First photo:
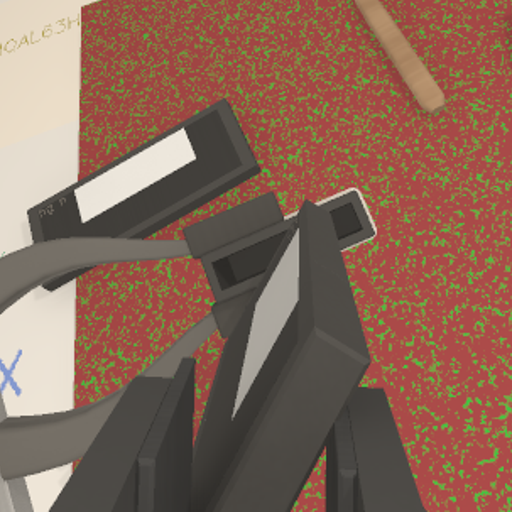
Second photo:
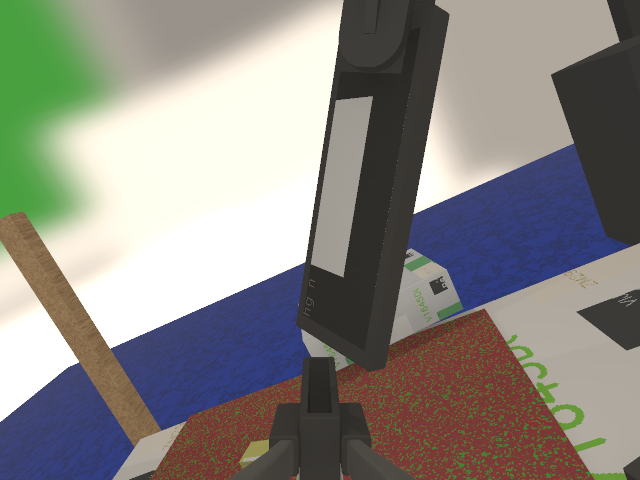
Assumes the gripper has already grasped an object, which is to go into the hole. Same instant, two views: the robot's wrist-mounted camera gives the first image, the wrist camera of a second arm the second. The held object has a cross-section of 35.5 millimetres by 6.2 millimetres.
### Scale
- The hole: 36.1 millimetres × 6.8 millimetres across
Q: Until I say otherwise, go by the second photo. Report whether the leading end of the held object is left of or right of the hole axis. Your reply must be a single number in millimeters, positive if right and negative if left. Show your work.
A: Tip at (336, 345), hole at (319, 382)
Gap along the axis ≈ 13.3 mm
Pushed straight in, it lands at (336, 387)
Its miss has a component of 16.8 px right
Scale that way ≈ 3.19 px/mm
Offset = 16.8 / 3.19 = 5.3 mm
Final answer: +5.3
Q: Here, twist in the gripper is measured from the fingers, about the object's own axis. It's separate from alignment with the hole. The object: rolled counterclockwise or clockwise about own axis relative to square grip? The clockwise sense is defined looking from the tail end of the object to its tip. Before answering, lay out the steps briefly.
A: Across its tip, its midline runs from (329, 346) to (342, 344)
Square in the fingers, that would run from (333, 348) to (339, 343)
So it's rolled about 28° clockwise
Final answer: clockwise
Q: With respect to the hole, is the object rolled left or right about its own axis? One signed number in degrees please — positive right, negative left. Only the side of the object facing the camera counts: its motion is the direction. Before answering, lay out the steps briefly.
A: Across its tip, its midline runs from (329, 346) to (342, 344)
Matched to the hole, that would run from (327, 344) to (344, 347)
So it's rolled about 37° right
Final answer: +37
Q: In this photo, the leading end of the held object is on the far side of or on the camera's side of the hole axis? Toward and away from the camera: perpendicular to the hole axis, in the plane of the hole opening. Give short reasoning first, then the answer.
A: Tip at (336, 345), hole at (319, 382)
Gap along the axis ≈ 13.3 mm
Pushed straight in, it lands at (336, 387)
Its miss has a component of 4.7 px towards the camera
Scale that way ≈ 1.51 px/mm
Offset = 4.7 / 1.51 = 3.1 mm
Final answer: camera's side
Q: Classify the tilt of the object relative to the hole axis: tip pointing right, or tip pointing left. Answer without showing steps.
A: left
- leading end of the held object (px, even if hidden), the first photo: (277, 278)
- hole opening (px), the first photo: (286, 246)
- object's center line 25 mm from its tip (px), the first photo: (273, 310)
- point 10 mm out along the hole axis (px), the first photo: (283, 248)
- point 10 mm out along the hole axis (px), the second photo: (319, 352)
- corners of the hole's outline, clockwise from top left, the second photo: (309, 358), (328, 358), (332, 412), (307, 413)
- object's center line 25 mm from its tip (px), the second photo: (349, 266)
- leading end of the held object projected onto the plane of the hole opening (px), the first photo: (282, 273)
